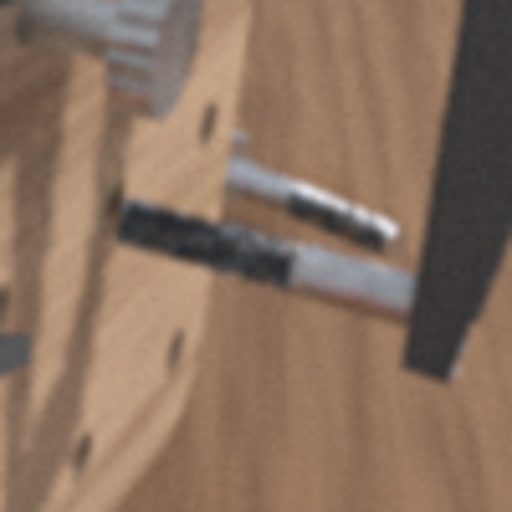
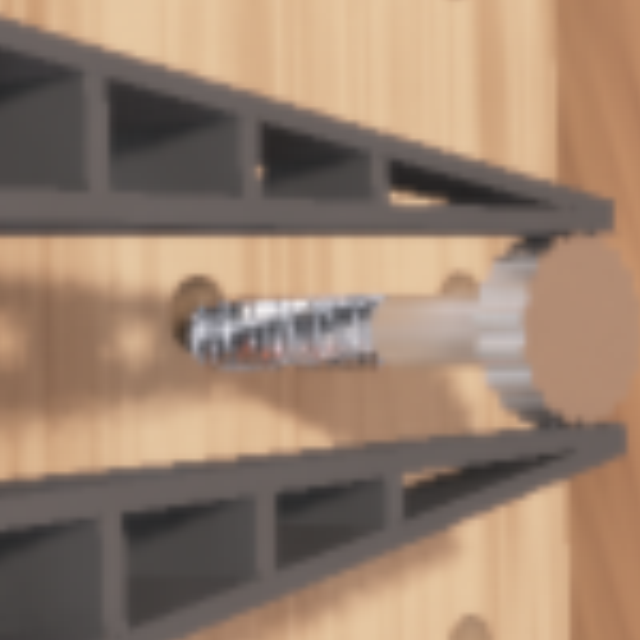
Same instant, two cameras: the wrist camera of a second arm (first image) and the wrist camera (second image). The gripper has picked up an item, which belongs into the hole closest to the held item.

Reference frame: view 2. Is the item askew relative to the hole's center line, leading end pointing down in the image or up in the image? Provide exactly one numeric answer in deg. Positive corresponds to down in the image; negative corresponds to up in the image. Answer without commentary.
0.1
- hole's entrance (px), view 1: (114,210)
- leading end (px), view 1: (123,220)
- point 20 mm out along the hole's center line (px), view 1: (279,255)
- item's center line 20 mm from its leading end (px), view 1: (290,267)
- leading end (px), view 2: (215,334)
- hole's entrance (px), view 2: (199,314)
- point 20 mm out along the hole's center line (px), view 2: (367,310)
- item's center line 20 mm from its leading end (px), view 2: (387,331)
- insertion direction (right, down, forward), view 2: [-0.79, 0.05, 0.62]
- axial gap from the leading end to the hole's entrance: 1.9 mm
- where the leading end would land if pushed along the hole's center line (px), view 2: (200,334)
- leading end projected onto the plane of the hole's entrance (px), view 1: (108,215)
